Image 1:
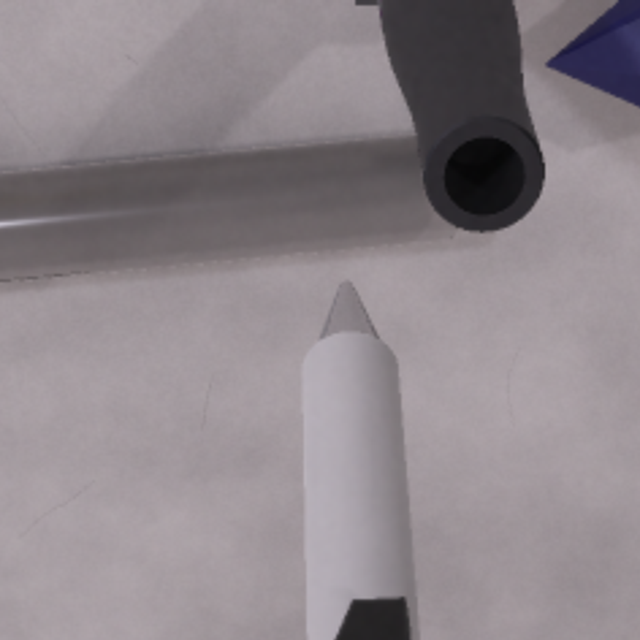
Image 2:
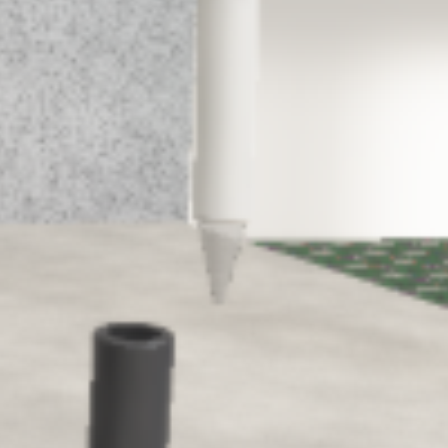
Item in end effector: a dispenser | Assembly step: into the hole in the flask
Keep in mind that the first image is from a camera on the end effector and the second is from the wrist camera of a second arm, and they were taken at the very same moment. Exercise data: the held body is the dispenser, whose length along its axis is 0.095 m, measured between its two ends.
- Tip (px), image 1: (346, 287)
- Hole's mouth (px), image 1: (484, 176)
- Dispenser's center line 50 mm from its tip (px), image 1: (360, 576)
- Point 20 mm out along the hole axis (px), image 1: (501, 250)
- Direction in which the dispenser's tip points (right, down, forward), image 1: [-0.10, -0.75, 0.66]
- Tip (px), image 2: (218, 304)
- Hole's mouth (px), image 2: (134, 332)
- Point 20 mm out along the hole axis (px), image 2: (139, 223)
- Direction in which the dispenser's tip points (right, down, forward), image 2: [-0.02, 0.98, 0.19]
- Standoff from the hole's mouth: 2.1 mm
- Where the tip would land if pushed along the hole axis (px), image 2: (217, 315)
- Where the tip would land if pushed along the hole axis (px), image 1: (346, 279)
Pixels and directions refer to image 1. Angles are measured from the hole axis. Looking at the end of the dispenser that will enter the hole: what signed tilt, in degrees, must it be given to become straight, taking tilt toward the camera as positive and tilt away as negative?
-9°
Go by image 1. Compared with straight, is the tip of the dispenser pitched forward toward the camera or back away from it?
The tip is pitched forward toward the camera.
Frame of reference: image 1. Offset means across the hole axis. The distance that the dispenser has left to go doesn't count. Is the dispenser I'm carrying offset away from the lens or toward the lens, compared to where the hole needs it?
It's offset away from the lens.
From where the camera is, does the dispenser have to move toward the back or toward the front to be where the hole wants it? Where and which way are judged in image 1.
front
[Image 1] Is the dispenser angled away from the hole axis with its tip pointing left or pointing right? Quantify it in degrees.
Right, 1°
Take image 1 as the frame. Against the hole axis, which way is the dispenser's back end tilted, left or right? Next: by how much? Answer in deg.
Left, 1°
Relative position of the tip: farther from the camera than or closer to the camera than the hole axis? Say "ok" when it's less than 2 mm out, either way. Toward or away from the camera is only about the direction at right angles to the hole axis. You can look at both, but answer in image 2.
Farther
